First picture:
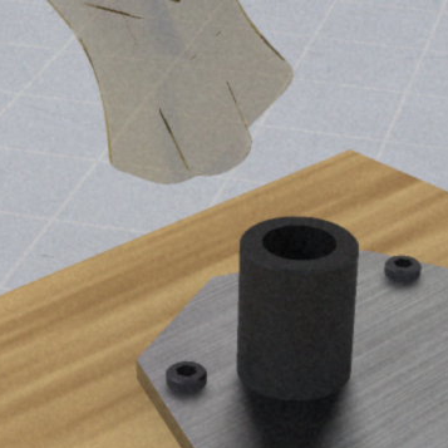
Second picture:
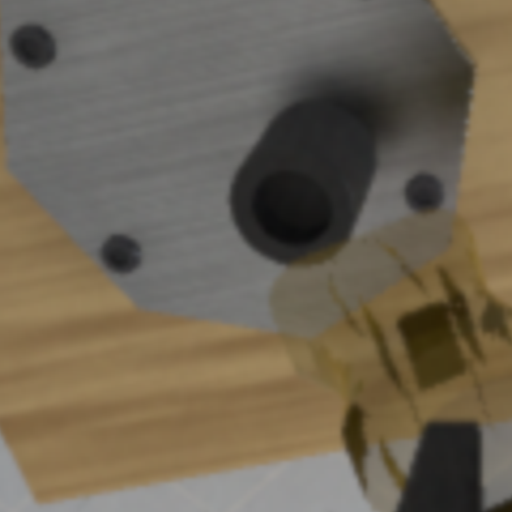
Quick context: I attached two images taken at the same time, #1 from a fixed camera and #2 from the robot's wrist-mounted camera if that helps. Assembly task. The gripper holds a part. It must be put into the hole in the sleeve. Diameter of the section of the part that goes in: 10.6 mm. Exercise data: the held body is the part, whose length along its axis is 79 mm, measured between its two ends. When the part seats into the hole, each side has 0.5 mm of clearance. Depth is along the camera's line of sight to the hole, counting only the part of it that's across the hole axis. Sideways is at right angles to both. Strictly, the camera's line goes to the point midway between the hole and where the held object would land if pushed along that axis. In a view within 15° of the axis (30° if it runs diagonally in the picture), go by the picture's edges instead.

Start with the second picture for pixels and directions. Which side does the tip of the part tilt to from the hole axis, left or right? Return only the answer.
Left
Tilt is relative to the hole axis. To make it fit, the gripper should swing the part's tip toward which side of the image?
Right
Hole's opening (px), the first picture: (299, 242)
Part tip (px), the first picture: (218, 153)
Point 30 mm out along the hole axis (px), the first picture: (307, 59)
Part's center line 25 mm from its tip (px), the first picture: (157, 15)
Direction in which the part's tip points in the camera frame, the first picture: [0.30, 0.69, 0.66]
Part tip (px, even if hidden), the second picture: (366, 277)
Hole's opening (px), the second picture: (292, 209)
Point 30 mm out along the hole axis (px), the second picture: (247, 295)
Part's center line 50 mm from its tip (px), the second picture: (500, 457)
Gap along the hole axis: 16.8 mm
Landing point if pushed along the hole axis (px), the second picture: (382, 230)
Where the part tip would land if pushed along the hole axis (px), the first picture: (217, 253)
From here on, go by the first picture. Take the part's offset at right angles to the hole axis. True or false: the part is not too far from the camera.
True
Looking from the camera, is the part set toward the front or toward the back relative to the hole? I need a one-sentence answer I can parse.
It is set toward the front.
